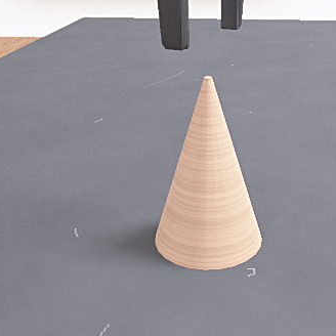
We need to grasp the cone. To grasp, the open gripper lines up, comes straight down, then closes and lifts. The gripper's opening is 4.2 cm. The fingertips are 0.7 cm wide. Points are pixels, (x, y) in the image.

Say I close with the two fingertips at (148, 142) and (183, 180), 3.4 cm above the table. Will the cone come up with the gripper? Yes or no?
No
